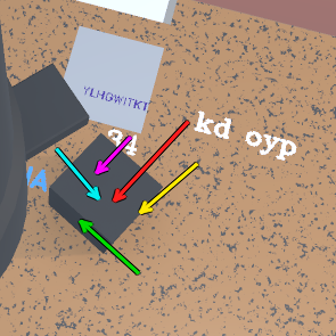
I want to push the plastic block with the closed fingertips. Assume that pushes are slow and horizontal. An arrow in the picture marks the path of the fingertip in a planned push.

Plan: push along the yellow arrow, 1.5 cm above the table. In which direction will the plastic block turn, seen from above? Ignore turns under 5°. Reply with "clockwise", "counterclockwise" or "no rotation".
clockwise
